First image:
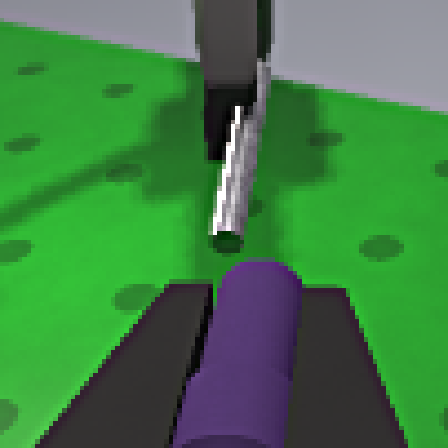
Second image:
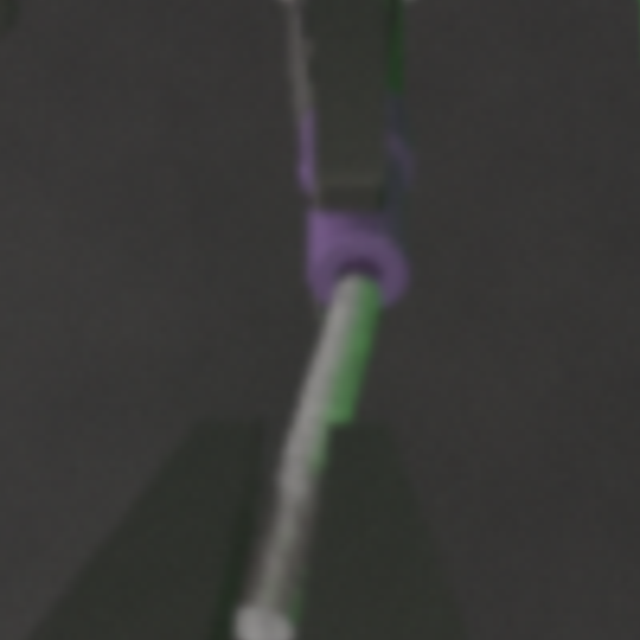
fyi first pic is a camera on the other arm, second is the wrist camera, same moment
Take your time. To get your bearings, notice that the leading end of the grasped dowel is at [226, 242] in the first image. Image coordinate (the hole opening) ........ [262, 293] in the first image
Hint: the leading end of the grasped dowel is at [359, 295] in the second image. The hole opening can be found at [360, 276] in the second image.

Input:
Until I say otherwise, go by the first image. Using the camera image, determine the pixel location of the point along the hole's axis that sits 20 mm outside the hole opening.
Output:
[276, 214]
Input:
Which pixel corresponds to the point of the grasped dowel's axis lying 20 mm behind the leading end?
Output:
[242, 155]
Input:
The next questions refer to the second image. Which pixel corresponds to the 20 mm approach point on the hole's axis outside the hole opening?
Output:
[362, 393]
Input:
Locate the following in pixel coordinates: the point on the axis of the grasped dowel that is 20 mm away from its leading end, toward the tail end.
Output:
[321, 422]
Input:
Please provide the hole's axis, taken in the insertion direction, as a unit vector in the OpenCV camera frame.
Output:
[-0.07, -0.47, 0.88]
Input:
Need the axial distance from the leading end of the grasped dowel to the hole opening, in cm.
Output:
1.2
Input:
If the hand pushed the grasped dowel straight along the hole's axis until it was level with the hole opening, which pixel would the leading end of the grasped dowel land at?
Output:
[358, 231]
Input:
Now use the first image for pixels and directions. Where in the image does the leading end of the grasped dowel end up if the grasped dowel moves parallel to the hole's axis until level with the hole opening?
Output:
[214, 290]
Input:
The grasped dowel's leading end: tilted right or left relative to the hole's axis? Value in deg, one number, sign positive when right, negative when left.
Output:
3
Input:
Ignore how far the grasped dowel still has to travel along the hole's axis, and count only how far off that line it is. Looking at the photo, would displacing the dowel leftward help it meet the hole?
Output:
No
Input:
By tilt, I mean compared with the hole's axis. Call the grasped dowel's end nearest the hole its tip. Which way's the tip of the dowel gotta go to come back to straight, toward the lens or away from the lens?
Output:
Toward
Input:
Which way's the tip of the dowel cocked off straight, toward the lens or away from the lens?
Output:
Away
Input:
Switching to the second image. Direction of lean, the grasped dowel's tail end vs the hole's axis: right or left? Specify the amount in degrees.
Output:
11 deg left
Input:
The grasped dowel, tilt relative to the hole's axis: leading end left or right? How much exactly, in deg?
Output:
11 deg right
